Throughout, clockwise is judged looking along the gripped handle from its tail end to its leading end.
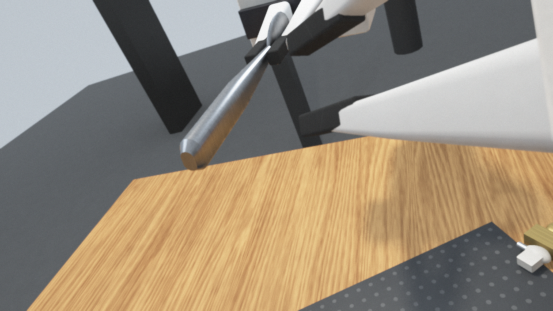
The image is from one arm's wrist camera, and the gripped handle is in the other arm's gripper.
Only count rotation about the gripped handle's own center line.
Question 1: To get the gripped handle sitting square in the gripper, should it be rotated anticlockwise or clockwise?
Clockwise
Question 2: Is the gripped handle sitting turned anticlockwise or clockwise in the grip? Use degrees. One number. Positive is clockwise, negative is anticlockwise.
-8
